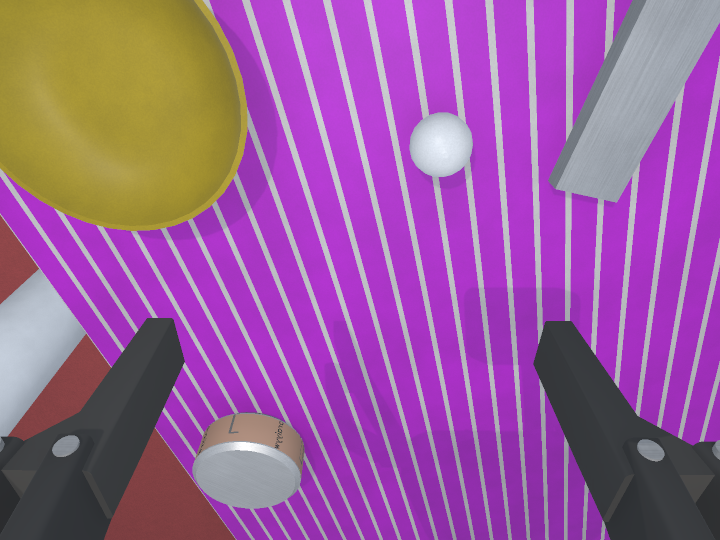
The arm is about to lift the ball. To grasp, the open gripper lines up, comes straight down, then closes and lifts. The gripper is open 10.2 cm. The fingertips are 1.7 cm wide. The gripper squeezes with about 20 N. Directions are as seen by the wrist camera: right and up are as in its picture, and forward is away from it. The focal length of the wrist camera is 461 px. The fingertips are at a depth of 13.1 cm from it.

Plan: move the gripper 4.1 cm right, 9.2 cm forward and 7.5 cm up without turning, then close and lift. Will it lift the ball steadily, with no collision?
No.

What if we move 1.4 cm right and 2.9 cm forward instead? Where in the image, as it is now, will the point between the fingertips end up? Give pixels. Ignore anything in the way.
(398, 329)

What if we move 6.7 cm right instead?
(594, 342)

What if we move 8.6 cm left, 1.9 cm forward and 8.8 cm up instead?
(93, 62)

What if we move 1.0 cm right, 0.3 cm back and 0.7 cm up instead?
(394, 317)
